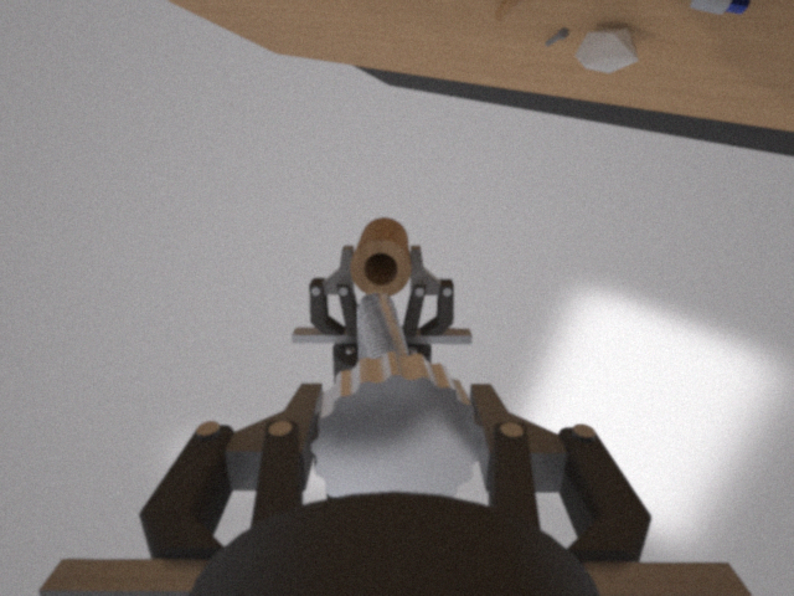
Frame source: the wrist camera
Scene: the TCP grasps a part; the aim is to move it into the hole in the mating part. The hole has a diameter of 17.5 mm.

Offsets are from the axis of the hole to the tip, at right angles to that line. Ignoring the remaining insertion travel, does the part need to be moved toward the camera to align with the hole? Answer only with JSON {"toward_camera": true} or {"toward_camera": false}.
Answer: {"toward_camera": true}
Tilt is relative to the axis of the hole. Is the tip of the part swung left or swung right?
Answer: It's swung left.
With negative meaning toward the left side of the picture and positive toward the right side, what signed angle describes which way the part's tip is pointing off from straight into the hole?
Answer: -5.7°
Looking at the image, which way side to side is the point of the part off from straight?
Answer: Left
